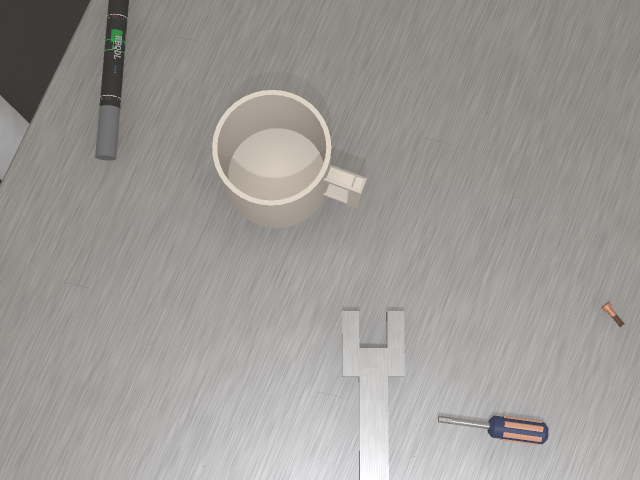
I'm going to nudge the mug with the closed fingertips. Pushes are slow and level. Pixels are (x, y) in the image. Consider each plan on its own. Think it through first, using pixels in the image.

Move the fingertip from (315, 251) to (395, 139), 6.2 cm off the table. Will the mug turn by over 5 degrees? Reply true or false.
Center of mass: (282, 167)
Looking along the push, its line passes 5.9 cm right of the center of mass.
Pushing on the right turns it counterclockwise.
Answer: true

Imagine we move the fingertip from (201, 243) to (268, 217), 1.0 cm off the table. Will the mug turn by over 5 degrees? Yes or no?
Center of mass: (282, 167)
Looking along the push, its line passes 2.6 cm right of the center of mass.
Pushing on the right turns it counterclockwise.
Answer: Yes

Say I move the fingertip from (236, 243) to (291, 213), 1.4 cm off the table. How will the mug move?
Center of mass: (282, 167)
Looking along the push, its line passes 2.9 cm right of the center of mass.
Pushing on the right turns it counterclockwise.
Answer: It slides, and turns counterclockwise by about 20° (seen from above).

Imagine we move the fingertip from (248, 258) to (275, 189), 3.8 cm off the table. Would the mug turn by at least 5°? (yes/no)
Center of mass: (282, 167)
Looking along the push, its line passes 0.1 cm right of the center of mass.
That leaves almost no lever to turn it.
Answer: no
